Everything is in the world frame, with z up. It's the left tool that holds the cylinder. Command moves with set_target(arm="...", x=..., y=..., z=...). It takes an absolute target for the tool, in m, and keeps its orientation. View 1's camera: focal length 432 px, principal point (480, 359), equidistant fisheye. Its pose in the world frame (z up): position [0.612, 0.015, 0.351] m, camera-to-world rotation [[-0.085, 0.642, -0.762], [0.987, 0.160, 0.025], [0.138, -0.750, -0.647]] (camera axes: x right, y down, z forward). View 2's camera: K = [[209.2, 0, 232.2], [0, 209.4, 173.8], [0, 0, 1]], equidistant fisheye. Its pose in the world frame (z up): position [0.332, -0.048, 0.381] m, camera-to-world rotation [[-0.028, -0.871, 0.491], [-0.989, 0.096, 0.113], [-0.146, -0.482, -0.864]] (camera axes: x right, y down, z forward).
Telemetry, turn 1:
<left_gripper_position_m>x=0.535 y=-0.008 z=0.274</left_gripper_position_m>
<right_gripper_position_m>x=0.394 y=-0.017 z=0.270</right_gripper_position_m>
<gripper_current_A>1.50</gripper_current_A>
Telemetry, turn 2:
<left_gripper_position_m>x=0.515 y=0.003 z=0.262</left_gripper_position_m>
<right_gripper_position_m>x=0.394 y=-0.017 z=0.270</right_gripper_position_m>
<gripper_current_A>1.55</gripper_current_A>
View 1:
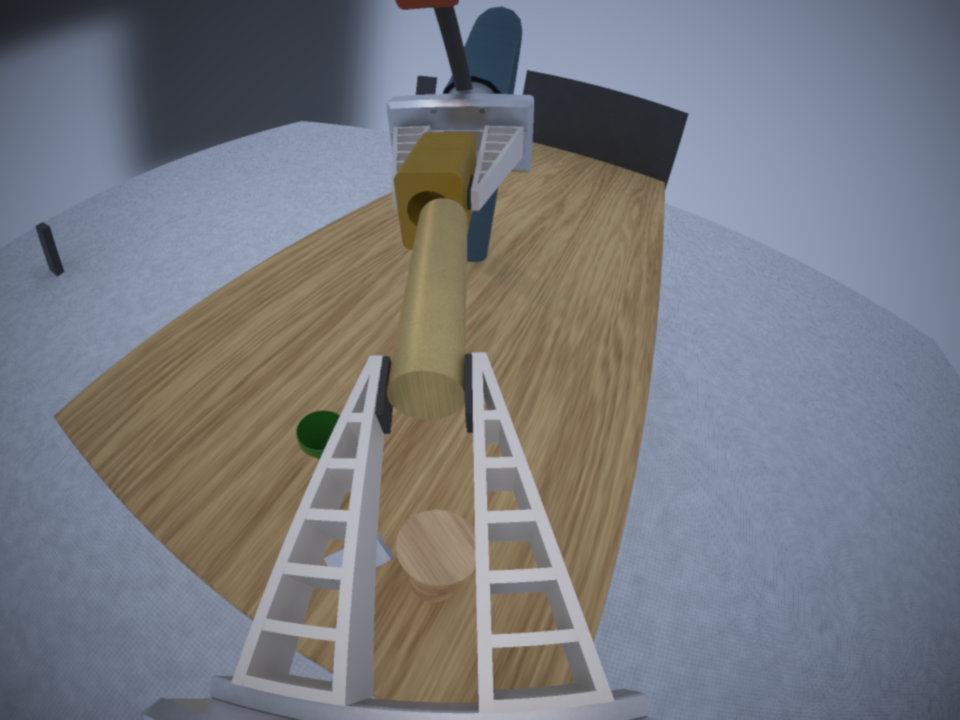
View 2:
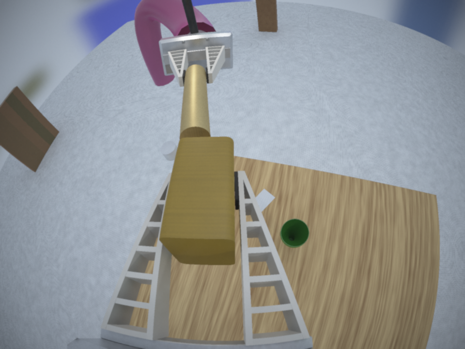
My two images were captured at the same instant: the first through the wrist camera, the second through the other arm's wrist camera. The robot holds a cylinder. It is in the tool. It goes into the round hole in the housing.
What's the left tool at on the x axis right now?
0.515
